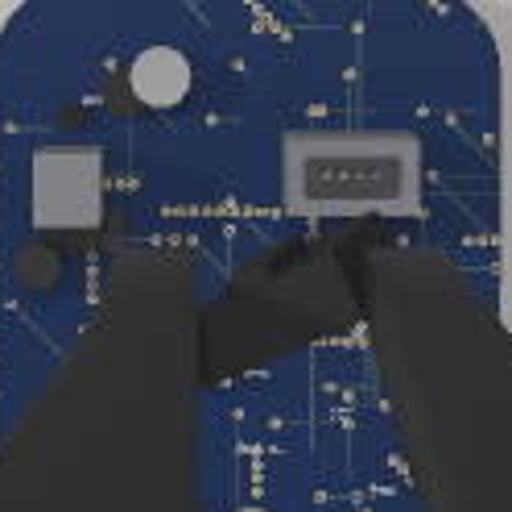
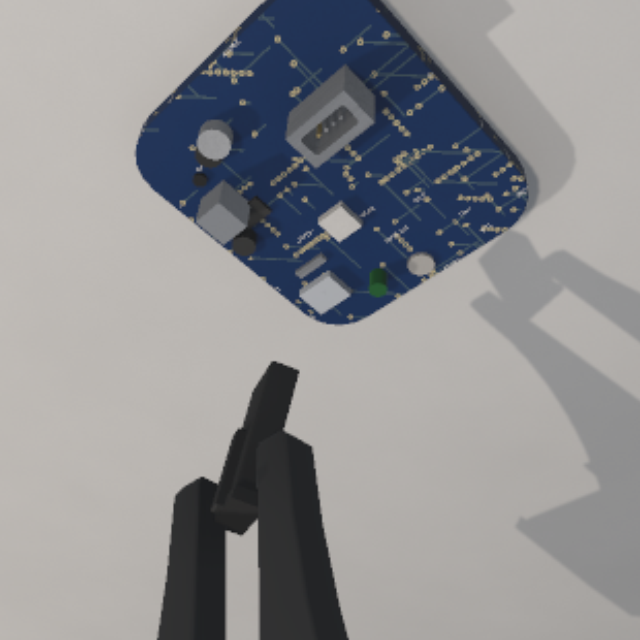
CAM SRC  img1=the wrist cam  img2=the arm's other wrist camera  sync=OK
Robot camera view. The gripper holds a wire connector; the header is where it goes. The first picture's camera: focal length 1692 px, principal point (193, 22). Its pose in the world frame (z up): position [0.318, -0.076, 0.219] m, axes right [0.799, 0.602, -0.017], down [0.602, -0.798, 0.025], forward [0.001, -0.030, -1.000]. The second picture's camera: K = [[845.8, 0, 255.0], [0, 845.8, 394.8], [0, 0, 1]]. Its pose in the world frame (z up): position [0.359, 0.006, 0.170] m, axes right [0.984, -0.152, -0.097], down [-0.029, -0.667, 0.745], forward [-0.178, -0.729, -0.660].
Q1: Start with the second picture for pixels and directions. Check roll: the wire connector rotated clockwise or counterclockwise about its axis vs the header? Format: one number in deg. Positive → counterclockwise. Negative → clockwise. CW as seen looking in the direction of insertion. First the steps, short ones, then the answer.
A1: Across its leading end, its midline runs from (262, 375) to (289, 385)
Matched to the header, that would run from (265, 373) to (285, 387)
So it's rolled about 26° counterclockwise
Answer: 26
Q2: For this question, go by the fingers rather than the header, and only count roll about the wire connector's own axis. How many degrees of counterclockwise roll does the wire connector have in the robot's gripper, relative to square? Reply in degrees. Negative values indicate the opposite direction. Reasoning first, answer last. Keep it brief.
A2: Across its leading end, its midline runs from (262, 375) to (289, 385)
Square in the fingers, that would run from (265, 373) to (285, 387)
So it's rolled about 26° counterclockwise
Answer: 26
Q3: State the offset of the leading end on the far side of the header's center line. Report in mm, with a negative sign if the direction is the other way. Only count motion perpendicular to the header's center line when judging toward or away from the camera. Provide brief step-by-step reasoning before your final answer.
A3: Leading end at (275, 380), header at (329, 131)
Gap along the axis ≈ 64.9 mm
Pushed straight in, it lands at (301, 148)
Its miss has a component of 19.9 px farther from the camera
Scale that way ≈ 4.39 px/mm
Offset = 19.9 / 4.39 = 4.5 mm
Answer: 4.5
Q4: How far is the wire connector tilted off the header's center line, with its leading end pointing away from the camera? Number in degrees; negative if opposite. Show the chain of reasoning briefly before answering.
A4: If it were straight, the wire connector would be seen about 48° from end-on
It's seen about 59° from end-on
Its rear end leans 59 - 48 = 11° farther from the camera, so its leading end points closer to the camera
Answer: -11
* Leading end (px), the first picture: (328, 260)
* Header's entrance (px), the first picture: (352, 178)
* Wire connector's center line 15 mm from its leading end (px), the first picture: (291, 298)
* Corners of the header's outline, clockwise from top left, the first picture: (304, 156), (401, 156), (401, 200), (303, 199)
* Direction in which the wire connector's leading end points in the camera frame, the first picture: [0.26, -0.05, 0.96]
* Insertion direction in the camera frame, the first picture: [0.02, -0.02, 1.00]
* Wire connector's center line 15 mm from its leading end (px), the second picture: (251, 465)
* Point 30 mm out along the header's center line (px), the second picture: (322, 221)
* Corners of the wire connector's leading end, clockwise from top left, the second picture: (272, 358), (300, 369), (278, 400), (252, 390)
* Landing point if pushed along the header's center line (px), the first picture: (294, 170)
